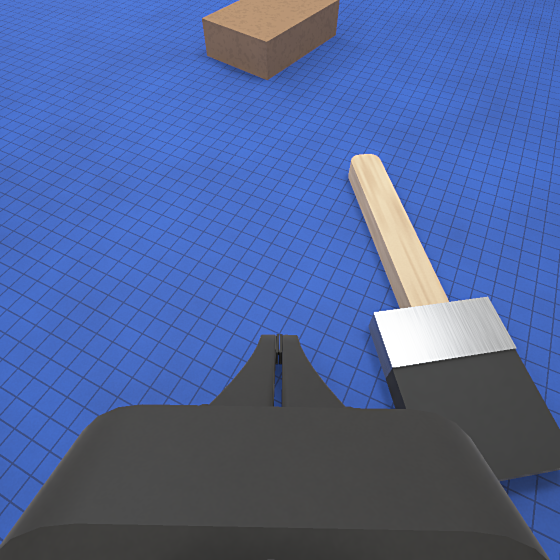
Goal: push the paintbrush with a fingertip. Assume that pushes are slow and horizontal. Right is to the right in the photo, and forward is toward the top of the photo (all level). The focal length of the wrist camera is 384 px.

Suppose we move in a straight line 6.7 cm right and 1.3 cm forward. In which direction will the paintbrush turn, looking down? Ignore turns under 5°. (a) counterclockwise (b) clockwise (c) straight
c

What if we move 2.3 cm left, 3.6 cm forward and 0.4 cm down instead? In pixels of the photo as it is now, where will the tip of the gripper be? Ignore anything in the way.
[233, 279]

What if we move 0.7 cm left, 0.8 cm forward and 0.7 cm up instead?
[264, 315]

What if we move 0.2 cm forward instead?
[279, 335]

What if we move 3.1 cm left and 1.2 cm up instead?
[206, 326]

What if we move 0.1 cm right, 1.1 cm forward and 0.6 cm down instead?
[280, 324]
